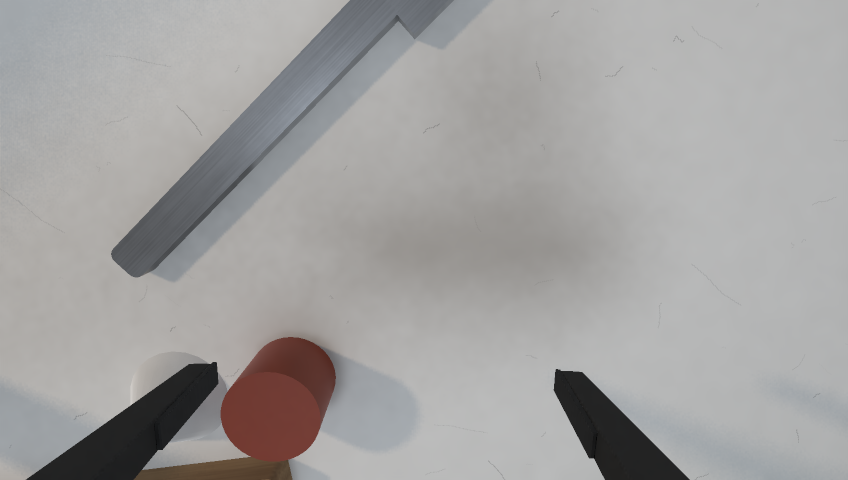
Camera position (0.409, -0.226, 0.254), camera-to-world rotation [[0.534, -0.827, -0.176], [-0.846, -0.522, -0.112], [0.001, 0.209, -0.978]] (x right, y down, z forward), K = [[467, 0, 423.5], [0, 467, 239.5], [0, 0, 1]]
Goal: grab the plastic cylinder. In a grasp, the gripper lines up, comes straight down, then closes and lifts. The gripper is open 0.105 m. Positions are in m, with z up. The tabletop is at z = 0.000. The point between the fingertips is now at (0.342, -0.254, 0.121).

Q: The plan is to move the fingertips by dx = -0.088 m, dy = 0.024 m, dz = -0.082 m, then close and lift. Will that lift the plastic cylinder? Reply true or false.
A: true

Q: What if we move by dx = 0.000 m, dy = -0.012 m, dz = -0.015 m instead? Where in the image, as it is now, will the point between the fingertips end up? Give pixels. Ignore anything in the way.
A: (419, 371)

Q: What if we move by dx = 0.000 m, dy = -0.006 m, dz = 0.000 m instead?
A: (403, 386)

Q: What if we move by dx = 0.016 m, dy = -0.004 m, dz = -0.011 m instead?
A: (423, 327)

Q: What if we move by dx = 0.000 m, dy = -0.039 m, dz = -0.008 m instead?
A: (487, 421)
